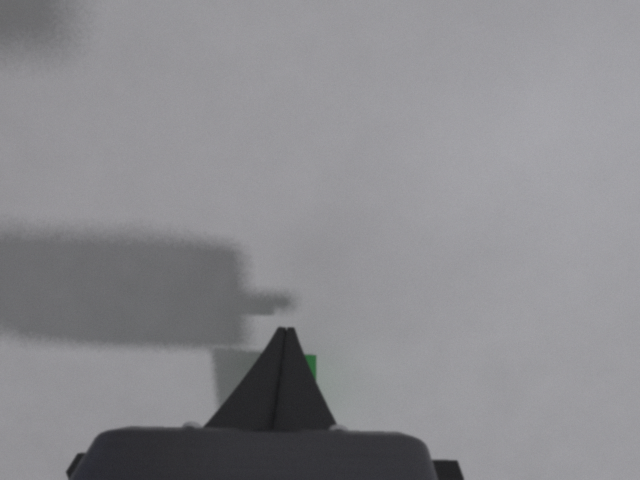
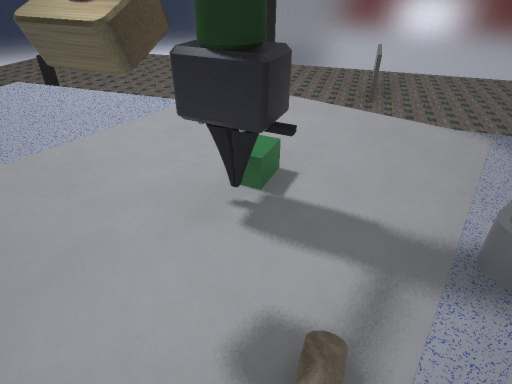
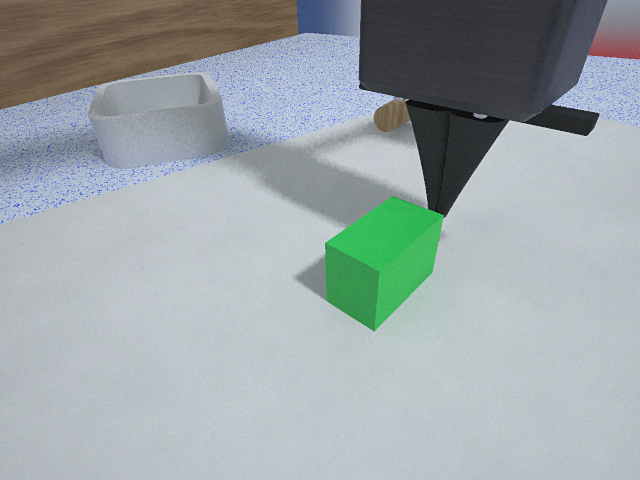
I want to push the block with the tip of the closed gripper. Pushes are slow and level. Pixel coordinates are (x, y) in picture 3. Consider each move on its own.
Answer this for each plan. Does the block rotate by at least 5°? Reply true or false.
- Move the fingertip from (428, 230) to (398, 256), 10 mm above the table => false
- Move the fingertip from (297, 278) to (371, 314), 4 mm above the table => true
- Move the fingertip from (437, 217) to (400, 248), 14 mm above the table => false
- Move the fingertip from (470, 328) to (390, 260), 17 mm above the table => false
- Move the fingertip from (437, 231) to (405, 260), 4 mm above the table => false
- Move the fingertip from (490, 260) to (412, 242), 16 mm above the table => true
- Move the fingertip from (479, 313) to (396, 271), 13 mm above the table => false
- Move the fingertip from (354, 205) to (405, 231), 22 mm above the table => true
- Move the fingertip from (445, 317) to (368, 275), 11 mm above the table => true
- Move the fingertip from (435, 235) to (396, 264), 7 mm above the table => false
